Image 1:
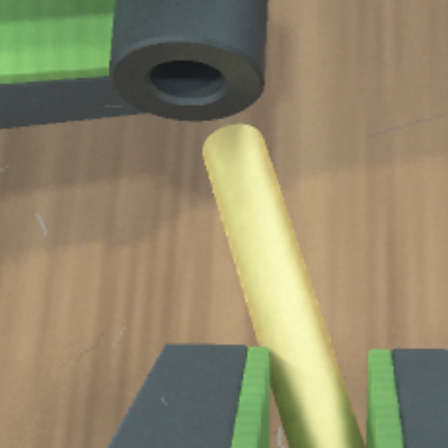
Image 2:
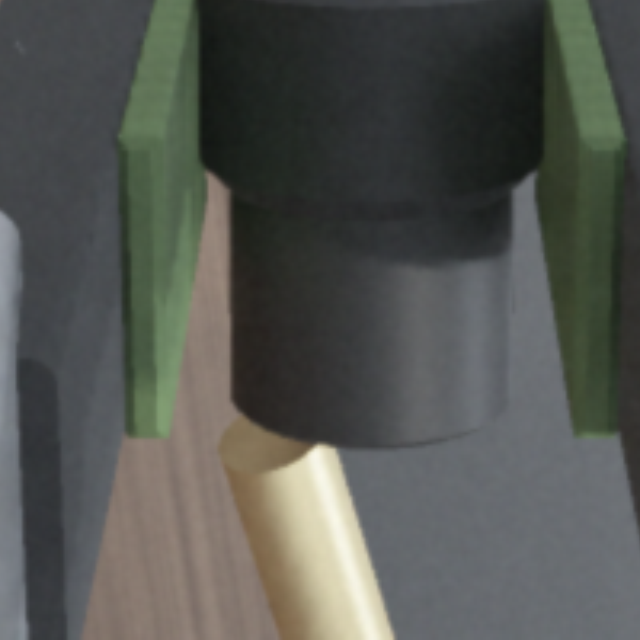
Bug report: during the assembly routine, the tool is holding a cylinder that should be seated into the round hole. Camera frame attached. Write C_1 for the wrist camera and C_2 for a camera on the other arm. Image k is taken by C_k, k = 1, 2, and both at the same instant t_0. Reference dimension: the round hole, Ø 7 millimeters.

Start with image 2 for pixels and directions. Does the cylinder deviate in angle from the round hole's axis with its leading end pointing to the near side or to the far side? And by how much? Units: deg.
Near side, 16°

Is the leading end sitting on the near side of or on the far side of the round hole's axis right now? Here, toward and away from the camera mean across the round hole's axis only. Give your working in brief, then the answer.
Image 2: leading end at [272, 435], round hole at [371, 399]
Image 1: leading end at [233, 147], round hole at [186, 83]
Let g be the gap along the axis, d the offset away from image 2's camera, and s the offset to the right in image 2
s ≈ -5.3 mm
In image 2 it looks 1.9 mm out along the axis: 0.94 g - 0.35 d - 0.01 s = 1.9
In image 1 it looks 4.8 mm across the axis (right is positive): 1.0 d - 0.09 s = 4.8
Solving: g = 3.6 mm, d = 4.3 mm
Answer: Far side

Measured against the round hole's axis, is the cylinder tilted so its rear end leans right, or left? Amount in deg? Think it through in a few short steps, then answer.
Leading end at [272, 435]
10 mm back along its center line: [317, 577]
If it were straight, that would be at [273, 610]
The difference has a component of 43.7 px right
At about 18.13 px/mm, that's 43.7 / 18.13 = 2.4 mm
Its rear end leans asin(2.4 / 10) = 14° that way, so its leading end points left
Answer: Right, 14°
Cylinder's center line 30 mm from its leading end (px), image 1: [310, 395]
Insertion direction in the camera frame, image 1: [0.01, -0.92, 0.40]
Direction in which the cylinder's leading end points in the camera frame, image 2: [-0.24, -0.88, -0.41]
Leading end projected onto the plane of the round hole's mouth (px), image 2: [271, 370]
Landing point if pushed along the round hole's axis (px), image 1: [234, 114]

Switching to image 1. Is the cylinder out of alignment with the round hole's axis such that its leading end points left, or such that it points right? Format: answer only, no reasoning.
Left
